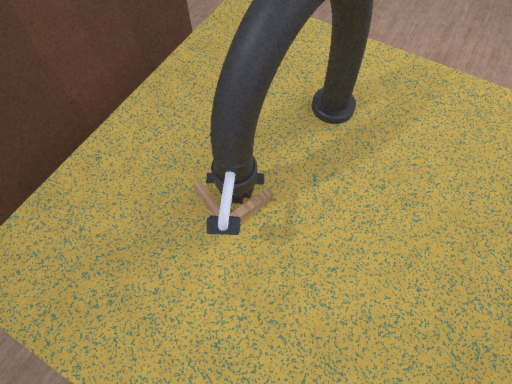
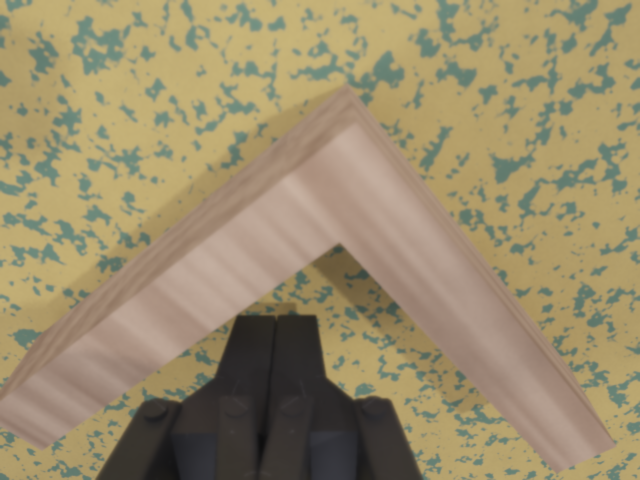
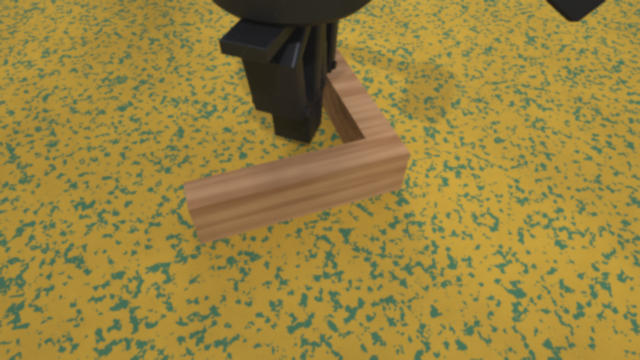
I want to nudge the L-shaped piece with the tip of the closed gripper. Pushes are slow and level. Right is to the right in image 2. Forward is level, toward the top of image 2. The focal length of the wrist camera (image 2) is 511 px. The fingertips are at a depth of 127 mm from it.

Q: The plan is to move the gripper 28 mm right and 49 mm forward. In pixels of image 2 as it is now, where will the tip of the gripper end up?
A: [406, 164]

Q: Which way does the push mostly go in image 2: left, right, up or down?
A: up

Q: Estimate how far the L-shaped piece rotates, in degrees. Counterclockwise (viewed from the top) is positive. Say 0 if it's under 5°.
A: 0
